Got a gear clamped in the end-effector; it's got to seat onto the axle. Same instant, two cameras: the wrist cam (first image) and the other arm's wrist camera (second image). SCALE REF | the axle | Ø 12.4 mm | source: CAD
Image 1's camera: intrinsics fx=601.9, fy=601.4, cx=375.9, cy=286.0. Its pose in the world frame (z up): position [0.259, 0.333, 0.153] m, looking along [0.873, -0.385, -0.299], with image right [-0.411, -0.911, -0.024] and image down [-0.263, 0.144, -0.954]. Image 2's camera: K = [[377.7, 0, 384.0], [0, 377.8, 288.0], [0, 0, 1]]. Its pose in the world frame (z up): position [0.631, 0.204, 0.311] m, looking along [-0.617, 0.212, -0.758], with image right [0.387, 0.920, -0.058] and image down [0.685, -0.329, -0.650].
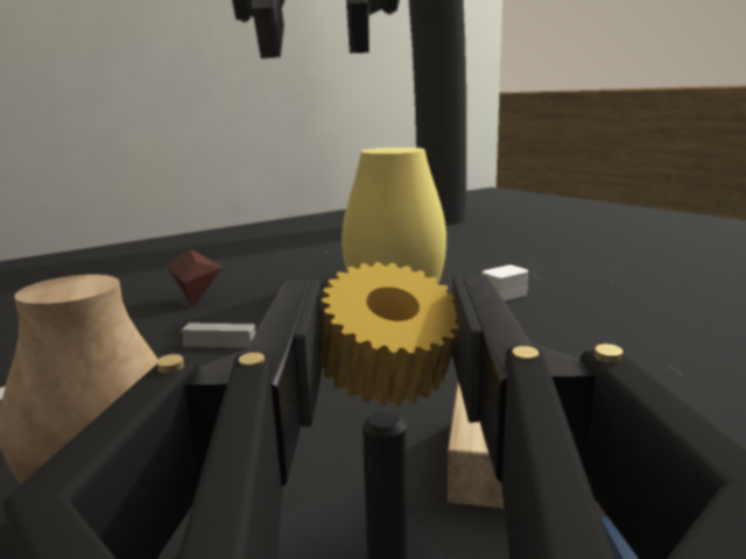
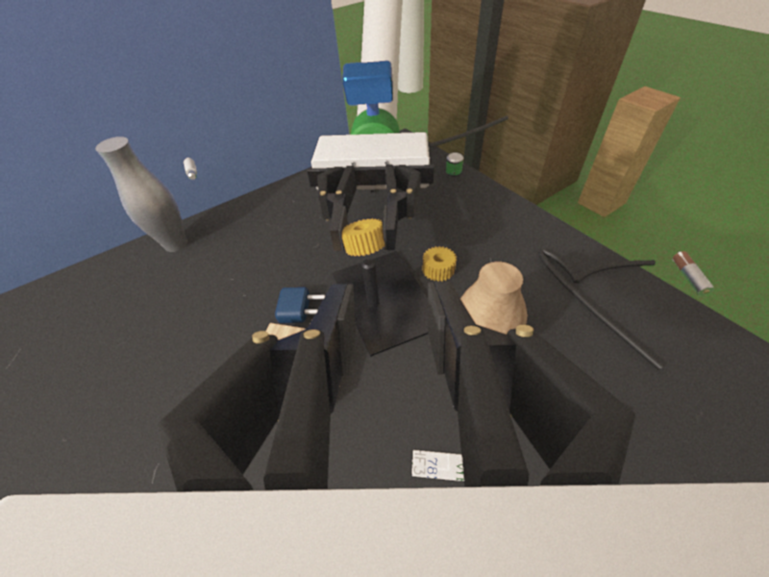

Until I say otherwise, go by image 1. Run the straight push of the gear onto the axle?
Not yet. Swing the gear's top 9.5 degrees left and 19.7 degrees away from the camera, pivoting on its lower end. Then push it straight on.

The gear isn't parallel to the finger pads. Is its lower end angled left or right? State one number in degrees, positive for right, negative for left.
-9.9
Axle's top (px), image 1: (384, 419)
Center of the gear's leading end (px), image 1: (382, 356)
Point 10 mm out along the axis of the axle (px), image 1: (383, 387)
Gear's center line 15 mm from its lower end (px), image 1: (390, 313)
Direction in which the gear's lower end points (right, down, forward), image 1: [-0.14, 0.79, 0.60]
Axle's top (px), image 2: (368, 262)
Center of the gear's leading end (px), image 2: (366, 246)
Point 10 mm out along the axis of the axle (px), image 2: (367, 254)
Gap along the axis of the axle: 19 mm
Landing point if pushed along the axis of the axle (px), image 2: (368, 262)
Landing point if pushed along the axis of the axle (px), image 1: (383, 419)

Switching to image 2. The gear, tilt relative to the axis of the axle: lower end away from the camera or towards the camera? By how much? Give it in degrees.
Towards, 20.8 degrees

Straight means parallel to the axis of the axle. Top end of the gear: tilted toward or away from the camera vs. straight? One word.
away
